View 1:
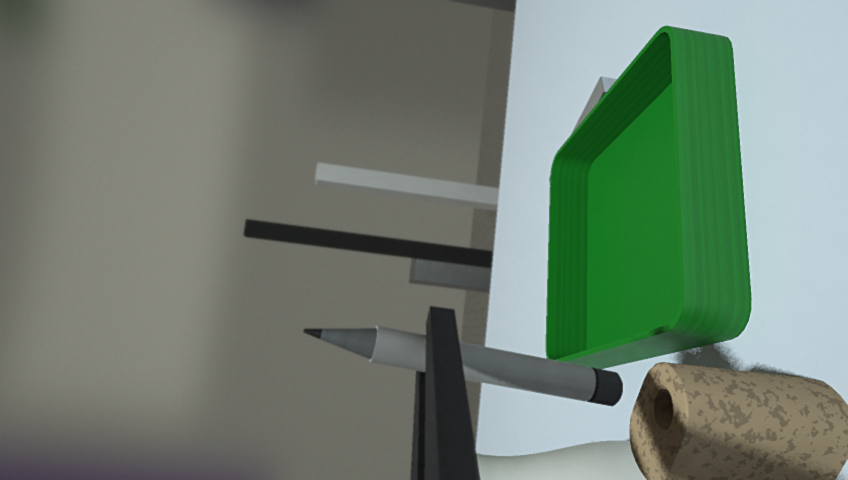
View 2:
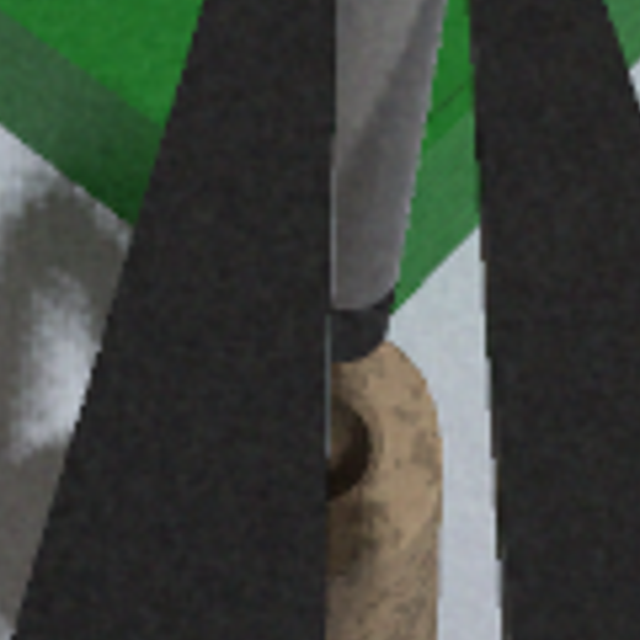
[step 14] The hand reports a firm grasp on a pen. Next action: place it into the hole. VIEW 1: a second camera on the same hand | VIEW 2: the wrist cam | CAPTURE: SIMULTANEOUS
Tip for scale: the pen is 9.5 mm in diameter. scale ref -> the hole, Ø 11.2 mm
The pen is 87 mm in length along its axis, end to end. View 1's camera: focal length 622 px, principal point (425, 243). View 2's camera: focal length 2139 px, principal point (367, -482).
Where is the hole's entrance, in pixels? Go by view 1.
(660, 408)

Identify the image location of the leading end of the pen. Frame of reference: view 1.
(616, 389)

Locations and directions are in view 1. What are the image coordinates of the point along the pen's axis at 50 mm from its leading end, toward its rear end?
(443, 356)

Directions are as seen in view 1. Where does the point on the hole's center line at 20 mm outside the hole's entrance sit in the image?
(591, 402)

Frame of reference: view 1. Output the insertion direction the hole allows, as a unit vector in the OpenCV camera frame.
[0.98, 0.13, 0.12]

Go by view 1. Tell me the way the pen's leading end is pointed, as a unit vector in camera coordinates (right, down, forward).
[0.96, 0.21, 0.17]

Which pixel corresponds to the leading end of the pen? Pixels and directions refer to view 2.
(336, 323)

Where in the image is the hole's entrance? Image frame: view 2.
(311, 440)

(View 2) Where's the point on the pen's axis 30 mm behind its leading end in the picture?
(371, 98)

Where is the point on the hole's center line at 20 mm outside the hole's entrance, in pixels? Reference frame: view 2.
(308, 305)

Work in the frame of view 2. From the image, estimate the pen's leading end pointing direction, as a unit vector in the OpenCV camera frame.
[-0.10, 0.82, 0.56]

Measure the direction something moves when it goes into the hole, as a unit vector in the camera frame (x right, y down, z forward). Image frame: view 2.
[0.00, 0.83, 0.56]

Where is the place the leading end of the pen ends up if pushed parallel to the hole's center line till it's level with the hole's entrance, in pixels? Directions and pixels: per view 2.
(337, 407)

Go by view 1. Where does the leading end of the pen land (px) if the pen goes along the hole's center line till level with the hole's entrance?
(659, 394)

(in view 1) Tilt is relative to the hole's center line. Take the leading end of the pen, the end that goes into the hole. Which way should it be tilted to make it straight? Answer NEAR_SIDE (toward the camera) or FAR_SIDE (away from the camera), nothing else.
NEAR_SIDE

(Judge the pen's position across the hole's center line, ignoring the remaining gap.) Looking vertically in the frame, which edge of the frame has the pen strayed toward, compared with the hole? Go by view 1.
The top edge

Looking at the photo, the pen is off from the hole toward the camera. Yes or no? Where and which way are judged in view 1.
No

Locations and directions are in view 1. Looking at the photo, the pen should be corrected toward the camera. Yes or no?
Yes

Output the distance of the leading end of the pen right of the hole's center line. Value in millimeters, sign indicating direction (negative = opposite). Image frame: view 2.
2

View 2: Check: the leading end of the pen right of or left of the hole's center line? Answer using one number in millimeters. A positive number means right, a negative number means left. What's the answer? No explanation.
2
